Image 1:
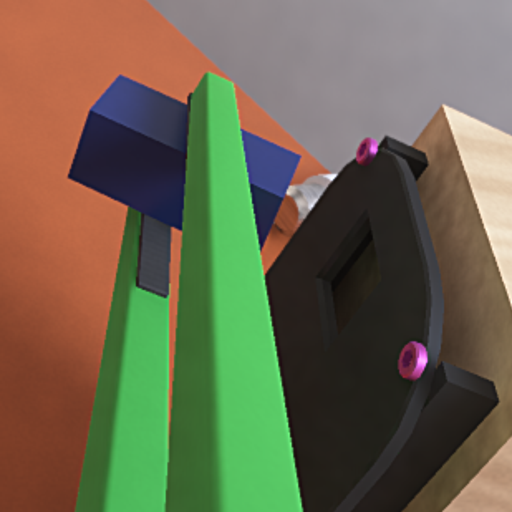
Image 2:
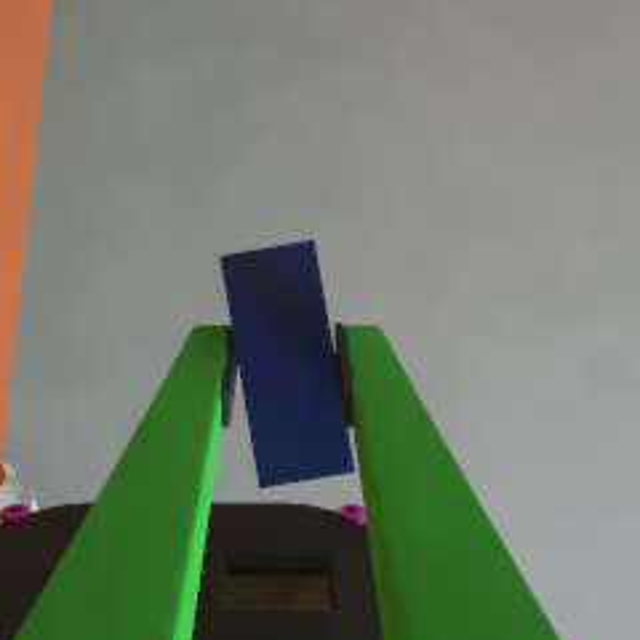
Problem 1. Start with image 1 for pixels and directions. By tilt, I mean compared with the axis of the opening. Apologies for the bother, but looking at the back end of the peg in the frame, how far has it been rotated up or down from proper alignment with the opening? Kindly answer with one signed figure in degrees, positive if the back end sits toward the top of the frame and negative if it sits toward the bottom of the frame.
+1.9°
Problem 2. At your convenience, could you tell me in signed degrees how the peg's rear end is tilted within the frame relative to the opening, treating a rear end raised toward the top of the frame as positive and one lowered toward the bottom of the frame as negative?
+1.9°
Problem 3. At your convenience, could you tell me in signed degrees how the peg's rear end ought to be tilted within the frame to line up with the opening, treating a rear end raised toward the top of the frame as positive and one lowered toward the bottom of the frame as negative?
-1.9°
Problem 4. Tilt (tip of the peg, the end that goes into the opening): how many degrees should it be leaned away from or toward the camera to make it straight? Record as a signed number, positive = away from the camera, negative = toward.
20.3°
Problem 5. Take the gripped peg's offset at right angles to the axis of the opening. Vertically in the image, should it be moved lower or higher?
Lower
